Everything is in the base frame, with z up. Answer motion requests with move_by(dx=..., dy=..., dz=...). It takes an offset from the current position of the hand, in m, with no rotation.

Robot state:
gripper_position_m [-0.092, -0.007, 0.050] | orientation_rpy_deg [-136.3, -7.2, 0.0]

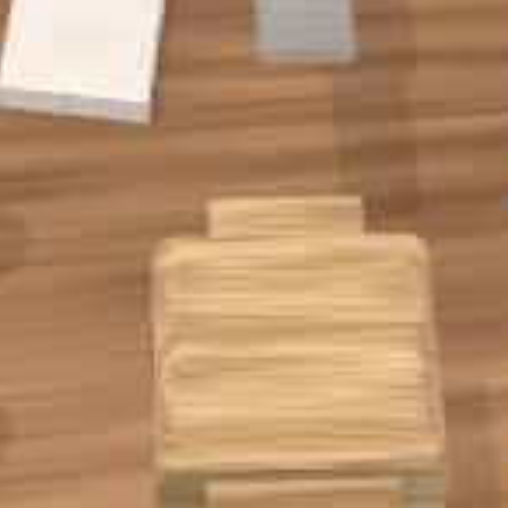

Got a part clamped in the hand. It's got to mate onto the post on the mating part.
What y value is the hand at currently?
-0.007
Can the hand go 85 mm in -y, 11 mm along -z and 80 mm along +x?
move_by(dx=0.080, dy=-0.085, dz=-0.011)
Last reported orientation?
[-136.3, -7.2, 0.0]
